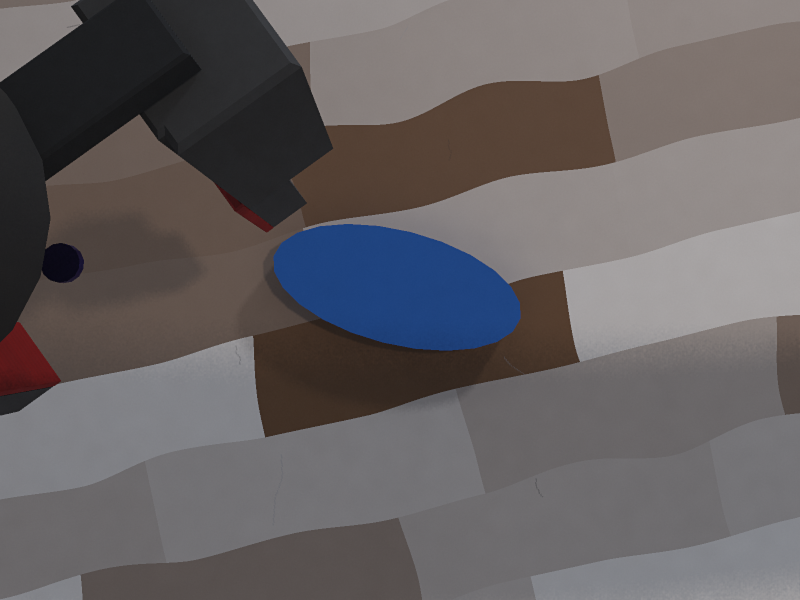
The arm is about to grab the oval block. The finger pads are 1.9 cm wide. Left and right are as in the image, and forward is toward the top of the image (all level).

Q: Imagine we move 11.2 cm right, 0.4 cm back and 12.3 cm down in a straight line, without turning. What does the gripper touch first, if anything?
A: The oval block
